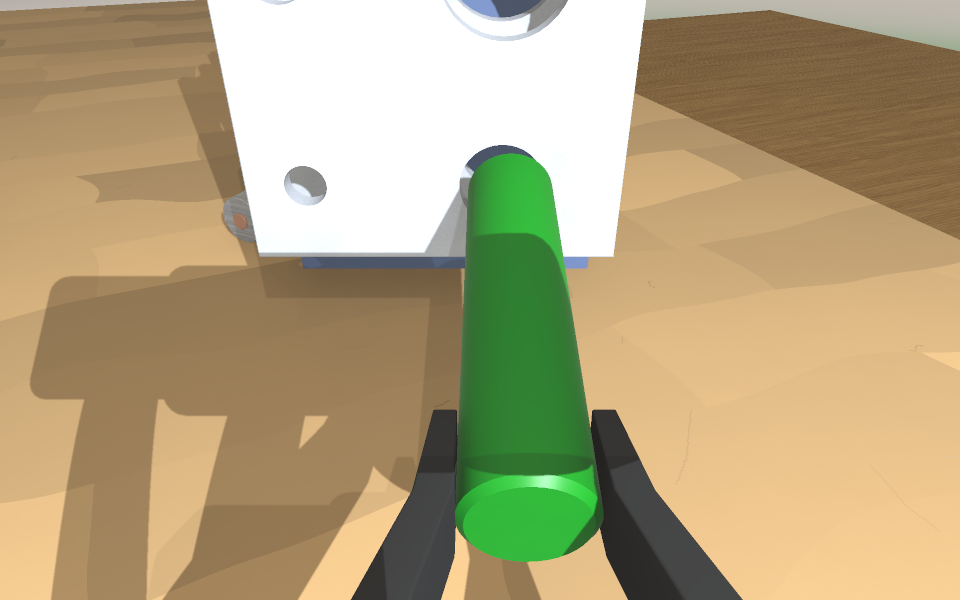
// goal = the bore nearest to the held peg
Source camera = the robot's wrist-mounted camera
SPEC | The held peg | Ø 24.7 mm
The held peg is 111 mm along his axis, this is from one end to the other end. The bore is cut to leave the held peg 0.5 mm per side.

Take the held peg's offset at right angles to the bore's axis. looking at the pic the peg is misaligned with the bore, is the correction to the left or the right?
to the left
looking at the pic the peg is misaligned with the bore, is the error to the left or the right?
to the right
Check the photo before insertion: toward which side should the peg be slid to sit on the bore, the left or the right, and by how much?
The left, 2 mm
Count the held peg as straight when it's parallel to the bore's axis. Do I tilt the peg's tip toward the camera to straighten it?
No.
